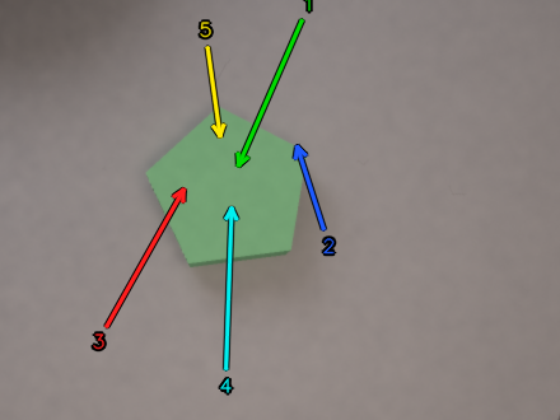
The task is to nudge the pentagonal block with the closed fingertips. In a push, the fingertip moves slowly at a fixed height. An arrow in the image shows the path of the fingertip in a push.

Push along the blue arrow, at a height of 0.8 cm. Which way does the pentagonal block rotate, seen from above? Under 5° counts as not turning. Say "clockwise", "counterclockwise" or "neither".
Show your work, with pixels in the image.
The push goes from [323, 228] to [297, 146].
In the image, it goes mostly up.
The center of mass is at [229, 192].
The push's line passes right of the center of mass.
Pushing up, right of the center of mass, turns it counterclockwise.
Answer: counterclockwise
